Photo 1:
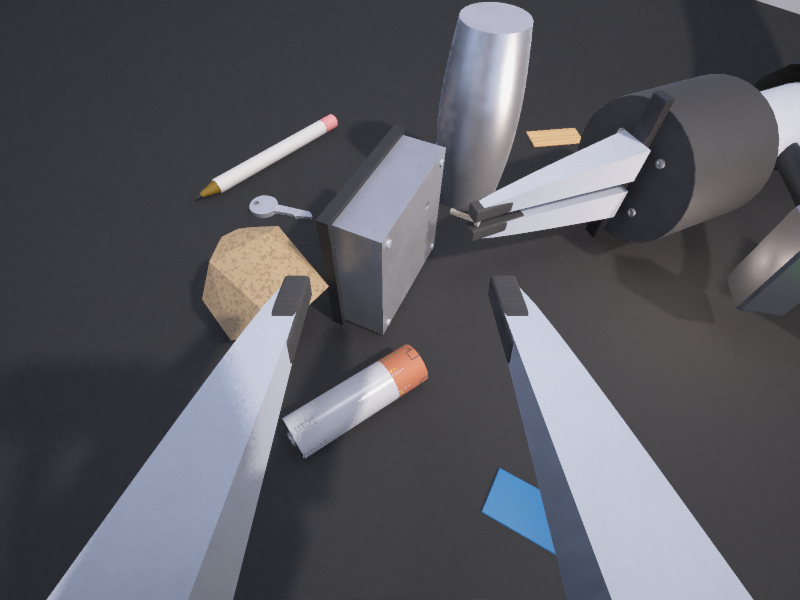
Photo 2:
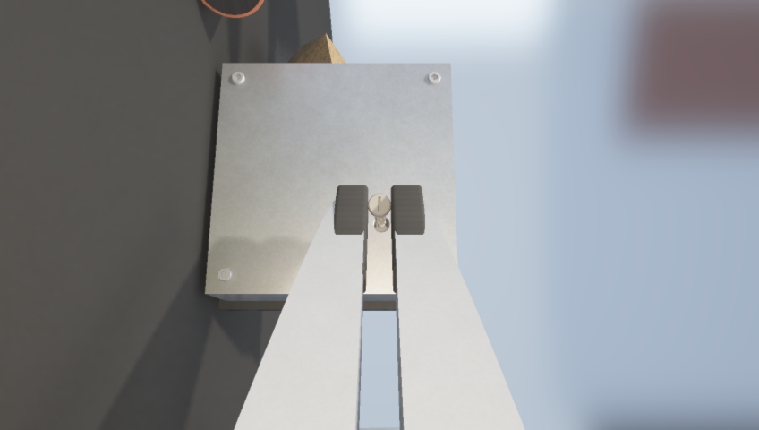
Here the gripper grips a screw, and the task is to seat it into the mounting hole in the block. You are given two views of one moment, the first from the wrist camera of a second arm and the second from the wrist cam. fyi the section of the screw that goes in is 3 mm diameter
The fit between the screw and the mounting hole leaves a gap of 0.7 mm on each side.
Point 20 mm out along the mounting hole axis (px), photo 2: [381, 207]
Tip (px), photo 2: [380, 222]
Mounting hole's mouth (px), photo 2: [381, 224]

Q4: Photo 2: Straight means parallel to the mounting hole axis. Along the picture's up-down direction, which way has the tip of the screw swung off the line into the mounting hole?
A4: Downward

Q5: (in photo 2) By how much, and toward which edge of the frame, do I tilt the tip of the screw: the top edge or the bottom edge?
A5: 3° toward the top edge
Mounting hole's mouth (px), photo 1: [427, 205]
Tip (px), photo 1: [450, 210]
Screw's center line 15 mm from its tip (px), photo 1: [477, 220]
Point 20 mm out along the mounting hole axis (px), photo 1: [462, 217]

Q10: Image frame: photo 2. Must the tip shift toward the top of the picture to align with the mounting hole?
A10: Yes

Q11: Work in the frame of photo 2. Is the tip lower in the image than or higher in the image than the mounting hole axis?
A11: Lower
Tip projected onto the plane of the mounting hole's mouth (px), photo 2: [380, 231]
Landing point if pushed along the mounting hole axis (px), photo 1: [428, 203]
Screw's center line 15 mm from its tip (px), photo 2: [379, 205]

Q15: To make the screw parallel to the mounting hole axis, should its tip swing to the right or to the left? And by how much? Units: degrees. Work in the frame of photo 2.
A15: Left, 1°
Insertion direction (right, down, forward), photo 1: [-0.91, -0.35, 0.23]
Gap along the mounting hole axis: 12.5 mm
